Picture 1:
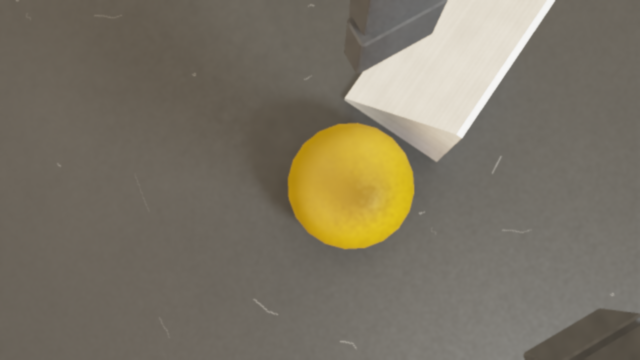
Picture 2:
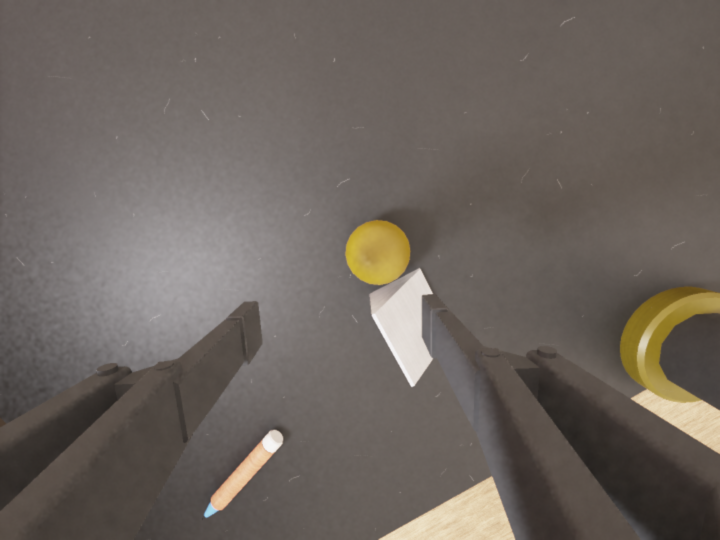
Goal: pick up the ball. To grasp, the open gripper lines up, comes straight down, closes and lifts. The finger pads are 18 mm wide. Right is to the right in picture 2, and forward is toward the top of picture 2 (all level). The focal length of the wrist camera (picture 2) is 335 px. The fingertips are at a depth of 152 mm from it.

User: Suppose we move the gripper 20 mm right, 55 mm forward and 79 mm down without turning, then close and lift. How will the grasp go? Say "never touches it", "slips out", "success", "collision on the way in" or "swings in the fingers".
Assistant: never touches it

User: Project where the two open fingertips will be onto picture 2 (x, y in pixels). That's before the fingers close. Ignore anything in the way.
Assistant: (321, 199) and (432, 194)

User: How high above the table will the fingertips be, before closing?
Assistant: 27 mm

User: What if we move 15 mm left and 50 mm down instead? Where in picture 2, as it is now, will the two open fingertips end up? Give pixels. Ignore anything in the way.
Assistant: (259, 292) and (380, 287)

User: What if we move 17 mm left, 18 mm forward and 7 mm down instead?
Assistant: (226, 280) and (383, 274)

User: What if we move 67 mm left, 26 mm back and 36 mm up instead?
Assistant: (54, 424) and (253, 417)
